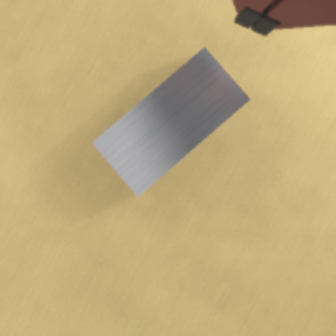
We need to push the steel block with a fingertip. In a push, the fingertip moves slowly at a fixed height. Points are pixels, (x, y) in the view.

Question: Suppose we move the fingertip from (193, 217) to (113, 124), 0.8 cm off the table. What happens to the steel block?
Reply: It slides, and turns clockwise by about 50° (seen from above).
